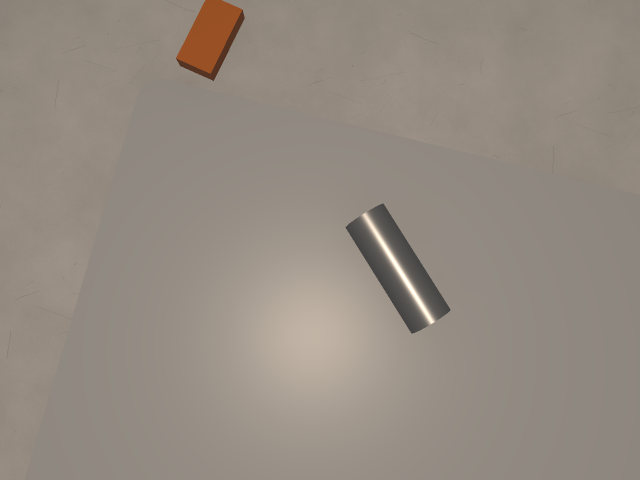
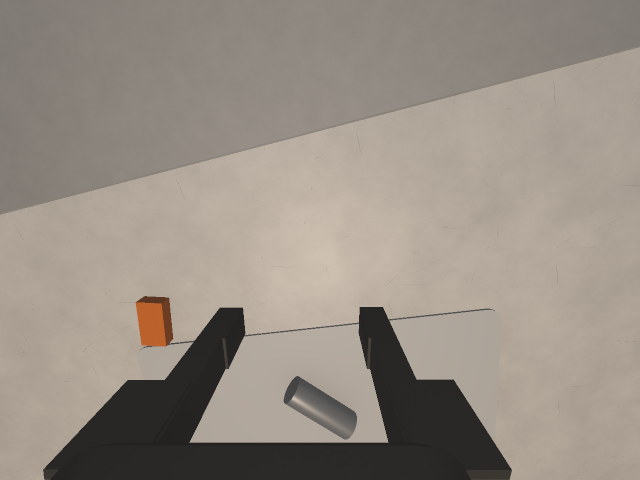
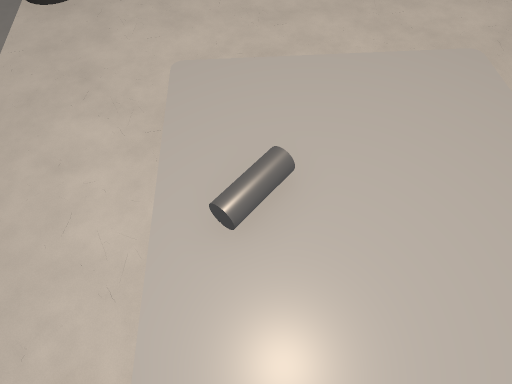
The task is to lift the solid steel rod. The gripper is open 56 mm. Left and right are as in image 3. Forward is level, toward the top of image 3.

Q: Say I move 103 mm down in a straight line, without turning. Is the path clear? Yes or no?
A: Yes
